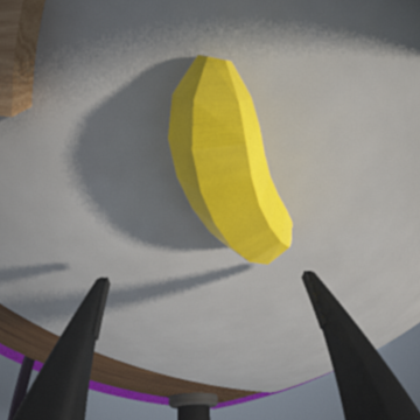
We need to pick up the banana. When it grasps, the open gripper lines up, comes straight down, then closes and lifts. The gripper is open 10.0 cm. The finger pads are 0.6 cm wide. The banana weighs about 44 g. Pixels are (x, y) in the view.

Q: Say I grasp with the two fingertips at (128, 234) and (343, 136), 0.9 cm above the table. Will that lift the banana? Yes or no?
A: Yes
